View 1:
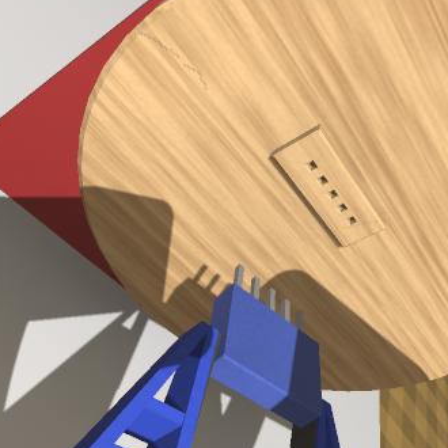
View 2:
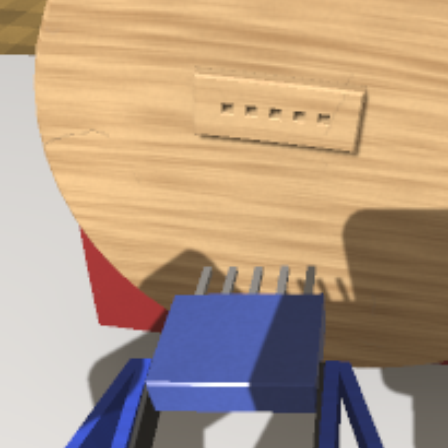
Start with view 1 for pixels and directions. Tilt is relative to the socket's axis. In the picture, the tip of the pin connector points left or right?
left
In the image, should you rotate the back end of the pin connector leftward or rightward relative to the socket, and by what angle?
Leftward, 6°
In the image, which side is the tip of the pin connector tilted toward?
Left
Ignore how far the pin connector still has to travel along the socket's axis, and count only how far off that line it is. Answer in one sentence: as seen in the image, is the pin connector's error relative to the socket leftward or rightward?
Its error is leftward.
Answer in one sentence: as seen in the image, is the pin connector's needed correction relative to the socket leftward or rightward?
Its needed correction is rightward.
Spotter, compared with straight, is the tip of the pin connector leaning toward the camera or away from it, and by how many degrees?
Away from the camera, 6°
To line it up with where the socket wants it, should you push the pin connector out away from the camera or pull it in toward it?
Pull in
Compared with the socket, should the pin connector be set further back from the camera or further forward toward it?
Further forward
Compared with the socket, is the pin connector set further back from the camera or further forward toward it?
Further back
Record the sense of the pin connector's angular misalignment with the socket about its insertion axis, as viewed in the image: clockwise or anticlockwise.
anticlockwise
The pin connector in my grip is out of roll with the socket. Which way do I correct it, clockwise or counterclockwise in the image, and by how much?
Clockwise, by 9°.
